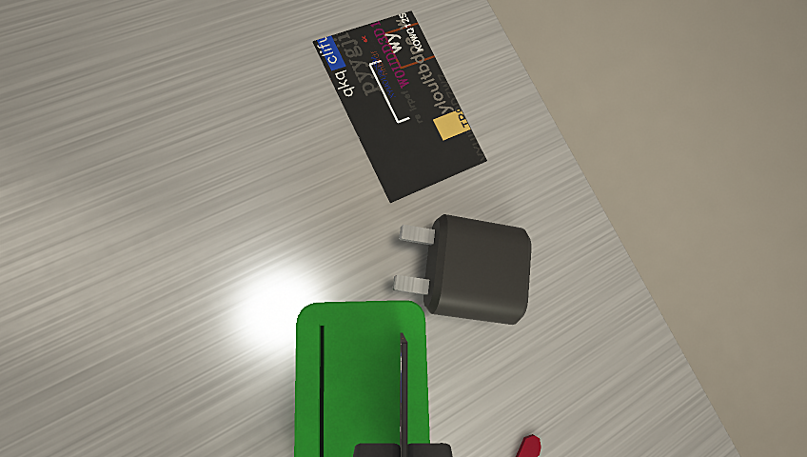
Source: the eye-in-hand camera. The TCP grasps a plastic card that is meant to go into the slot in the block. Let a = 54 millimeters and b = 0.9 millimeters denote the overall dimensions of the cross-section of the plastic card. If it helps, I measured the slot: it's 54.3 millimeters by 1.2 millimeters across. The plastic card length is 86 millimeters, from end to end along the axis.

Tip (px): [401, 418]
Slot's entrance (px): [321, 413]

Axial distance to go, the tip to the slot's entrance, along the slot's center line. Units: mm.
Can't tell exactly when looking along the axis: roughly 0 to 8 mm. A look from the side would settle it.
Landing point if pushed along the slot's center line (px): [400, 418]

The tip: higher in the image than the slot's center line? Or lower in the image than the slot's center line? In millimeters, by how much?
Lower, 2.3 mm

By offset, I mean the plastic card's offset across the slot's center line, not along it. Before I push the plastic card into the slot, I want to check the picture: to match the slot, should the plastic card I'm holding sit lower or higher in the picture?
higher

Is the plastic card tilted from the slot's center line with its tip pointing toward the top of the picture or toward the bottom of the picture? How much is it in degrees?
Down, 1°

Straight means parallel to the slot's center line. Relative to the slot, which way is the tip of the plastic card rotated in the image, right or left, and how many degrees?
Right, 12 degrees

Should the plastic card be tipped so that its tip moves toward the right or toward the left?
Its tip should move toward the left.

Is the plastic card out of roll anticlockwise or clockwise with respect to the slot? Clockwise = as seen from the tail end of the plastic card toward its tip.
Clockwise

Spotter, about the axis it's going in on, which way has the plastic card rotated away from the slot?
Clockwise
